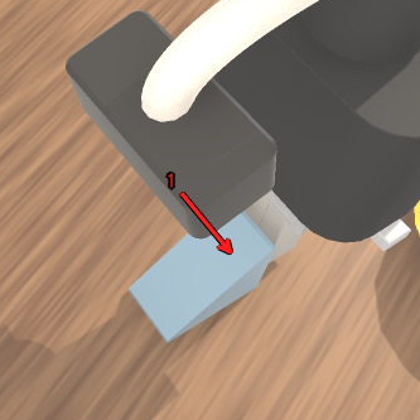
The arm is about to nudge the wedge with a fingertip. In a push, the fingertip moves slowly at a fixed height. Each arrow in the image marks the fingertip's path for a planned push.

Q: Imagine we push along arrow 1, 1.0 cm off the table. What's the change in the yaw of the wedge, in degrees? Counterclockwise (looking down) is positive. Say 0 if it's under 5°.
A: -28
